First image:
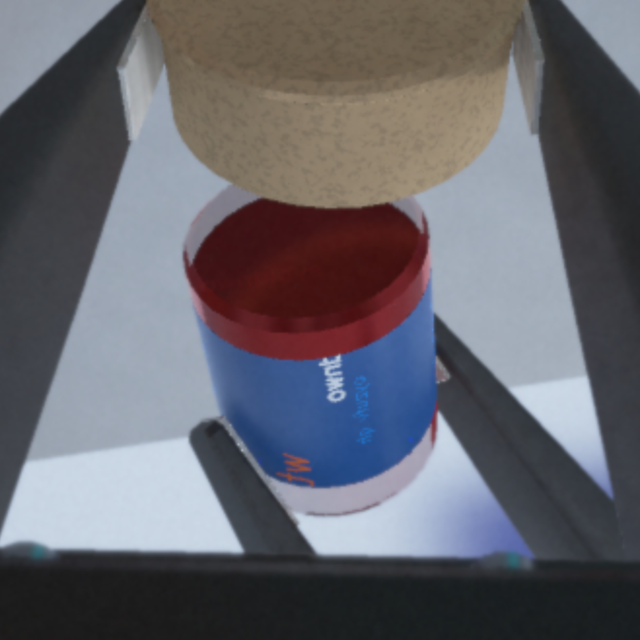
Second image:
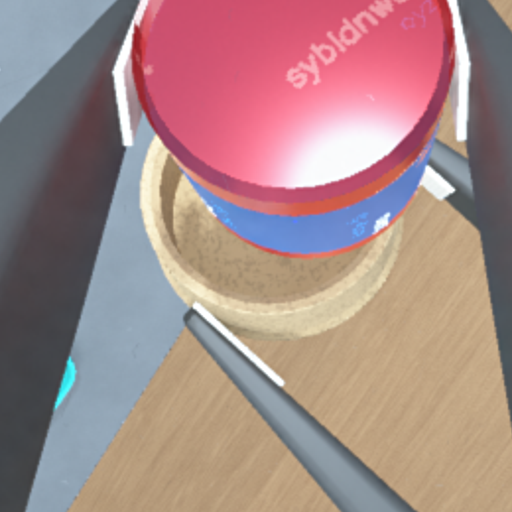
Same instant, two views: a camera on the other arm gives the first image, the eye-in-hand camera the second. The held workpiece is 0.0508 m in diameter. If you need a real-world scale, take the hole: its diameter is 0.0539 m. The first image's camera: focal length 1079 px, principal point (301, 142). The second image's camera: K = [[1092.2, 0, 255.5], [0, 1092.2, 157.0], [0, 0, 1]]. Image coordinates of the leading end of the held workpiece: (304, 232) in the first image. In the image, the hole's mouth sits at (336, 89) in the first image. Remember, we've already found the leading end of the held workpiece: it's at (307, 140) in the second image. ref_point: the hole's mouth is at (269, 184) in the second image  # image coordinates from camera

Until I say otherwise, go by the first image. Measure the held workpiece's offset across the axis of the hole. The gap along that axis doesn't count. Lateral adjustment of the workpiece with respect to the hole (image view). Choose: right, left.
Right
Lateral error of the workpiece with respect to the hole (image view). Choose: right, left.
Left
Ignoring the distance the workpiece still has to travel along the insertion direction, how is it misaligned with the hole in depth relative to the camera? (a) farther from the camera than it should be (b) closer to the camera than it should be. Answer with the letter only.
b
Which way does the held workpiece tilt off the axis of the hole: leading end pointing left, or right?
left
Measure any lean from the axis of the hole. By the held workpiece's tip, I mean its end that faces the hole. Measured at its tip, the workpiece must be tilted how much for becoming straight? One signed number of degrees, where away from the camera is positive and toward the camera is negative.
-5°
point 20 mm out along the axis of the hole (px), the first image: (337, 165)
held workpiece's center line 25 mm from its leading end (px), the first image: (316, 315)
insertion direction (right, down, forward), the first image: [-0.03, -0.73, -0.68]
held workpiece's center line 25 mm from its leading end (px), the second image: (302, 108)
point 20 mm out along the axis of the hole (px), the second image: (262, 157)
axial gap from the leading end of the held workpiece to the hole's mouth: 31.2 mm
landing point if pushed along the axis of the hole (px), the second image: (313, 186)
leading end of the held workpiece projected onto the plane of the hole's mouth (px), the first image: (299, 117)
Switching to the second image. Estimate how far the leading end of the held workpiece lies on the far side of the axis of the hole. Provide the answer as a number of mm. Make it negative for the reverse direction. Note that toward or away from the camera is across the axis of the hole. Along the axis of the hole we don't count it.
-2.3
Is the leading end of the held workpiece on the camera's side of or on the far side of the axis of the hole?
camera's side
